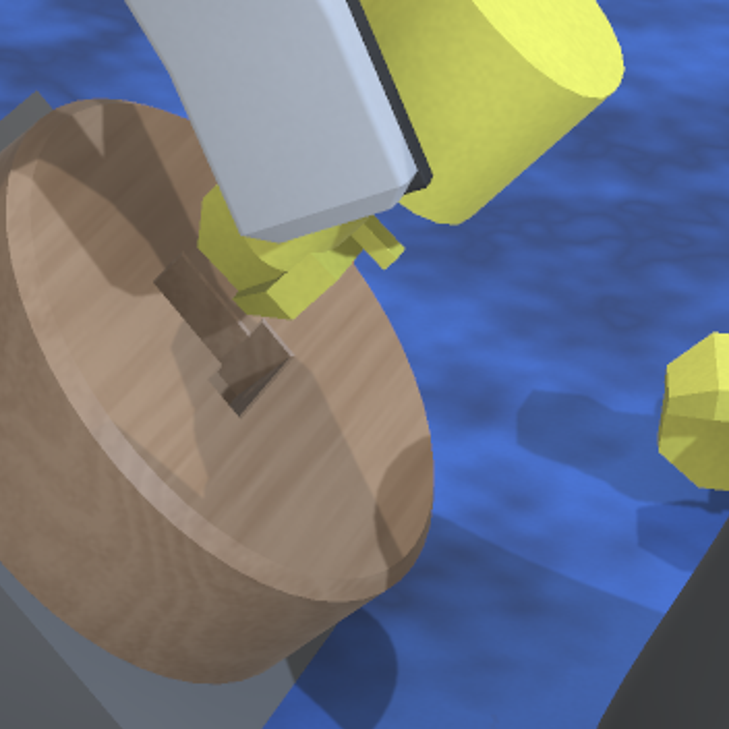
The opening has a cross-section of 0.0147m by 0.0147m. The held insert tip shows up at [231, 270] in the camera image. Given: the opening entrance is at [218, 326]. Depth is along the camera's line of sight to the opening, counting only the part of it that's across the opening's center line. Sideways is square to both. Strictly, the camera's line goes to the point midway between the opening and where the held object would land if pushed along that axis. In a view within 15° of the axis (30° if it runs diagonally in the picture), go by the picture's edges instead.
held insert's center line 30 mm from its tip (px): [446, 75]
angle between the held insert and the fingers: 68°
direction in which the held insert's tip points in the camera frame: [-0.65, 0.56, 0.51]
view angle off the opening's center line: 59°
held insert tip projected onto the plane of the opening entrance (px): [194, 298]
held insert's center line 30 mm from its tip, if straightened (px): [457, 98]
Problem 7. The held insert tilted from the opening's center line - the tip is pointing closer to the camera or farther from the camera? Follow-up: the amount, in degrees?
closer, 2°
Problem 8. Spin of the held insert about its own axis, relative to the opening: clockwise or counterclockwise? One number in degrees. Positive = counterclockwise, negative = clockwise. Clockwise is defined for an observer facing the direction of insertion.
0
